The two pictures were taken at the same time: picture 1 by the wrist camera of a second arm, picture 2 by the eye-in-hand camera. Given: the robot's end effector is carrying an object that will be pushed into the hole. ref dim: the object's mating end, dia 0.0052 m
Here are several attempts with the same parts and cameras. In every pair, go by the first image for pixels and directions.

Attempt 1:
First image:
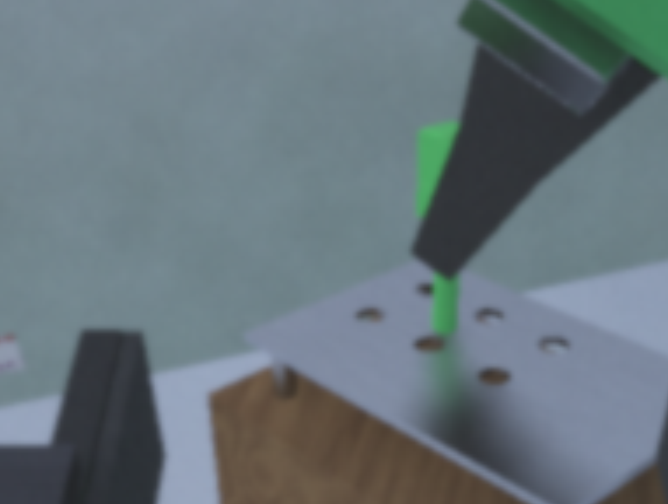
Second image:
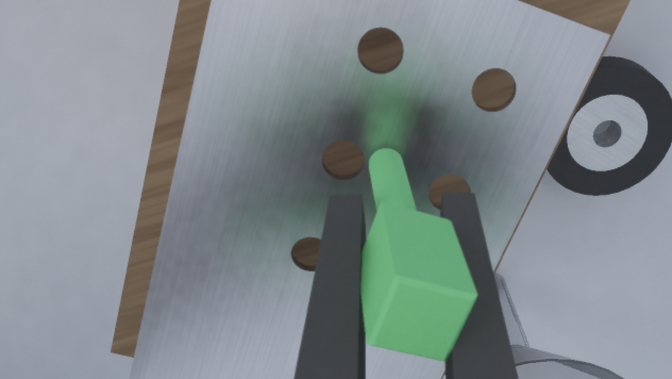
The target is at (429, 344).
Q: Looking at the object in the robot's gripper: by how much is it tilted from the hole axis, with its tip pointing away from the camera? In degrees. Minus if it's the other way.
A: -3
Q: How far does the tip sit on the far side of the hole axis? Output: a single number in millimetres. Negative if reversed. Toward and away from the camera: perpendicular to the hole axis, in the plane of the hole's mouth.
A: 5.6

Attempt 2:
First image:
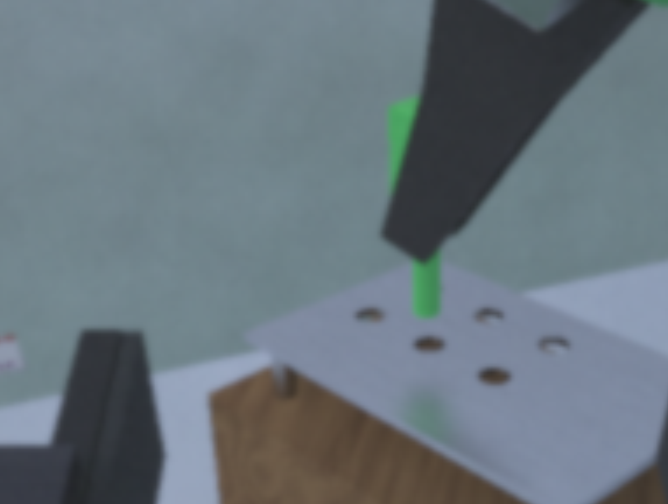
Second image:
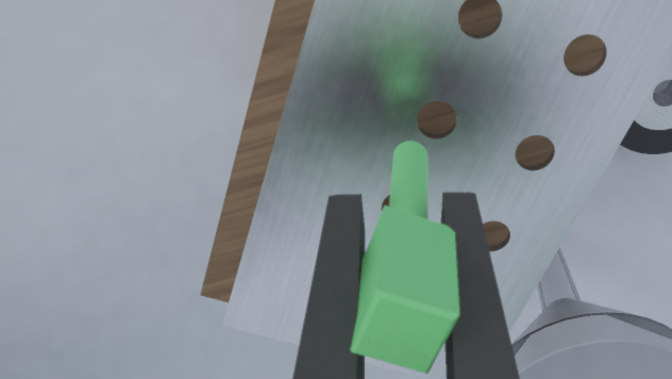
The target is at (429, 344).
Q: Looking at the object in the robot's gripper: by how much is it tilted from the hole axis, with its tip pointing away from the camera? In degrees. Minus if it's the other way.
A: 2
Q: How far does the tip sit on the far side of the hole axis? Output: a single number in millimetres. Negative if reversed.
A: -4.6

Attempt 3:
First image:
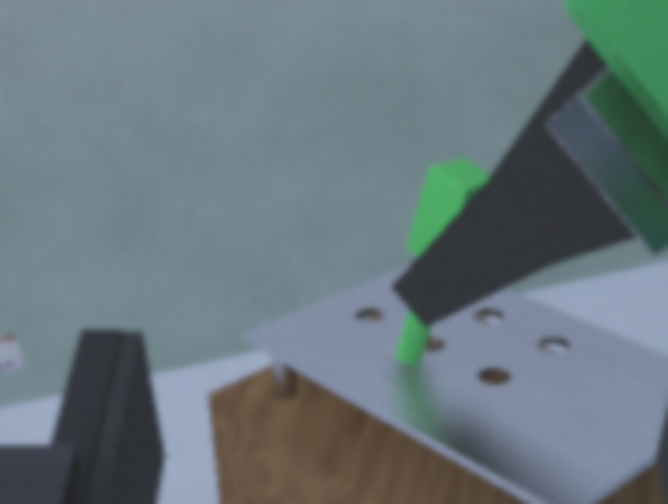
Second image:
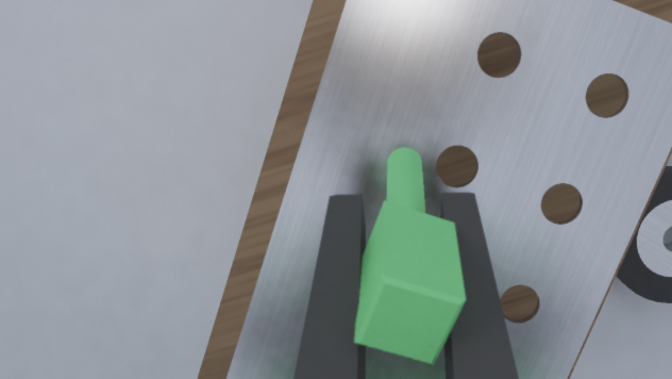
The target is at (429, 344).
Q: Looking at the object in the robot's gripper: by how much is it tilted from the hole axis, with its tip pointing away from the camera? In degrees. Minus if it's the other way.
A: 7
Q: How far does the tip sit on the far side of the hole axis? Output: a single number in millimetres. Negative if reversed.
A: -6.9

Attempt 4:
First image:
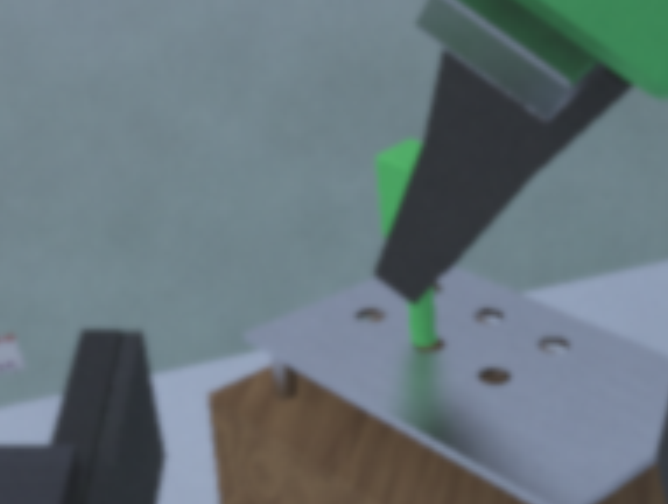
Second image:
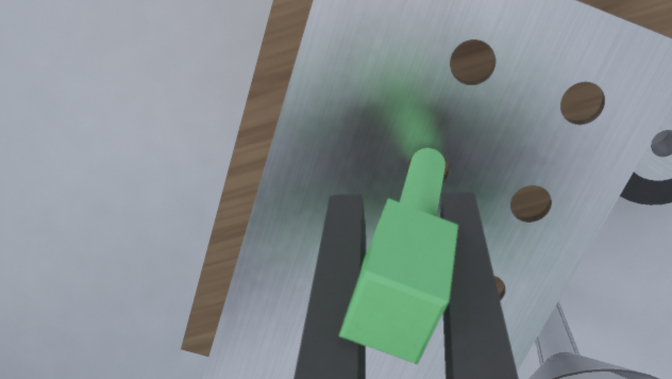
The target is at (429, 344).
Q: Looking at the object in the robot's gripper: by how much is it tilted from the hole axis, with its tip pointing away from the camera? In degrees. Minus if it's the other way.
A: 7
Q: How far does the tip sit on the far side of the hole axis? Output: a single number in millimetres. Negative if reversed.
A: 0.5

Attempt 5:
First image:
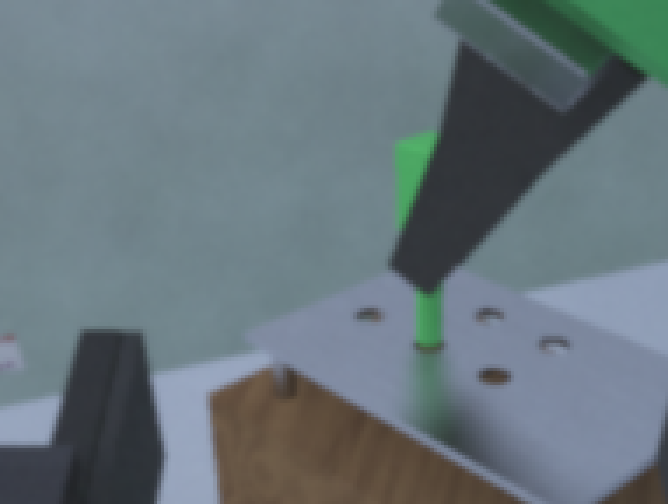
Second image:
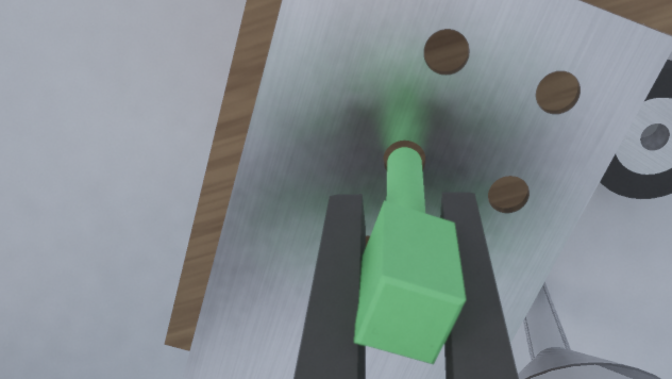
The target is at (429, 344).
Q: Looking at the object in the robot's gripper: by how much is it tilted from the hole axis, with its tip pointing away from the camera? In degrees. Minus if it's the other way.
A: 0
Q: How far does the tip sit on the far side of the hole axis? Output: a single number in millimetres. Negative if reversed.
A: 0.0
